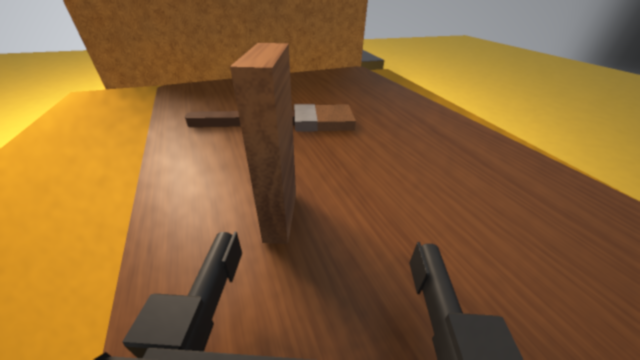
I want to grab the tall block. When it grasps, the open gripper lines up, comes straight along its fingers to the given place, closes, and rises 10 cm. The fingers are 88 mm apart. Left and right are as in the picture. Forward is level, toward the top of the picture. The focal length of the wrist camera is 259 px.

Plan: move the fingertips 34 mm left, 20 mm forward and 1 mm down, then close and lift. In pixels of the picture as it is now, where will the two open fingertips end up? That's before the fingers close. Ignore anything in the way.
(189, 216) and (341, 224)

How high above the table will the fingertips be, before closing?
33 mm

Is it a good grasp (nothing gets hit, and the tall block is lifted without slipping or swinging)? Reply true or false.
false
